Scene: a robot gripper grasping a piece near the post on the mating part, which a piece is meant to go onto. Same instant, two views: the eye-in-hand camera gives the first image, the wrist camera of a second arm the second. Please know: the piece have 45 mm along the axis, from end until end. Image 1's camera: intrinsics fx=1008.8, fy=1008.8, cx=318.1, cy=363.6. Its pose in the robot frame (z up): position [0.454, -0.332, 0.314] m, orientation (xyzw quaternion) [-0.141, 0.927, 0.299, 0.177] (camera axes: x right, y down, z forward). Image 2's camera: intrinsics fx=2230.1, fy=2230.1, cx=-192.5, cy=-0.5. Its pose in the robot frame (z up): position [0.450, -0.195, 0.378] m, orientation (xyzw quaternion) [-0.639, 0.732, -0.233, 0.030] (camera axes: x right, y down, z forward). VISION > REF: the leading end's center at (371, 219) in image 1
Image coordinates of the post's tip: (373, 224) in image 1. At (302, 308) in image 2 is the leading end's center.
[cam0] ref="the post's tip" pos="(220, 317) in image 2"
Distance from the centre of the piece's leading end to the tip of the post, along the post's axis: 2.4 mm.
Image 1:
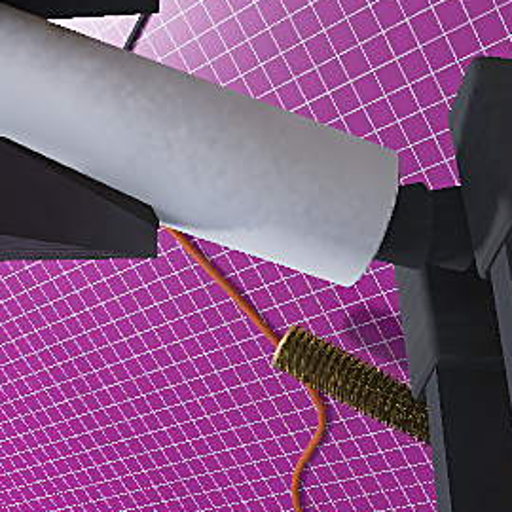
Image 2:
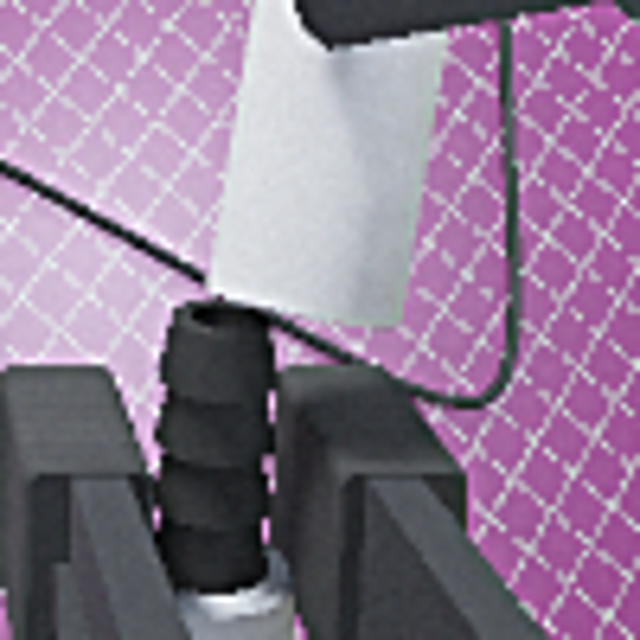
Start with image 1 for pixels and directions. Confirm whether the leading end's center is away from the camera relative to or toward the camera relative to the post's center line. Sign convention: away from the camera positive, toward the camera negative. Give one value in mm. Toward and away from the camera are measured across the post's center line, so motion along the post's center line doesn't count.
-6.9
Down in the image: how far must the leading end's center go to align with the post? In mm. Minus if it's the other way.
0.5
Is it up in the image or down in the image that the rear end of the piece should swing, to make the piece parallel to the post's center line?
down
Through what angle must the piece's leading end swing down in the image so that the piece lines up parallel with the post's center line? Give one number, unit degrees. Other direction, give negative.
-16.7
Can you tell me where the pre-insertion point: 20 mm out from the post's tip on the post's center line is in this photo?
(193, 218)
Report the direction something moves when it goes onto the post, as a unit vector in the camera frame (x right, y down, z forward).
[0.97, 0.00, 0.25]
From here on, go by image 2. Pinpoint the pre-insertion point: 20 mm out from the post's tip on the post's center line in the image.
(233, 75)
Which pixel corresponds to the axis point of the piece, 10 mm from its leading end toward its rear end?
(323, 181)
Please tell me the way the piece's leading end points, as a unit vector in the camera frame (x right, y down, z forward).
[-0.16, 0.99, 0.00]
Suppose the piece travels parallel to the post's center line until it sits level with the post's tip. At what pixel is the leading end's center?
(300, 338)
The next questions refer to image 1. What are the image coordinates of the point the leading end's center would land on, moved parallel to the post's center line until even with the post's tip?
(393, 220)
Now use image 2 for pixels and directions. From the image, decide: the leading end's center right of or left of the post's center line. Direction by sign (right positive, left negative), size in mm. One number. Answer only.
6.2
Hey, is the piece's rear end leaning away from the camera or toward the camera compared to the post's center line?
away
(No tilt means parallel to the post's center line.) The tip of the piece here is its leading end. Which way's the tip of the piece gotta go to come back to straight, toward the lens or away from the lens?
Away
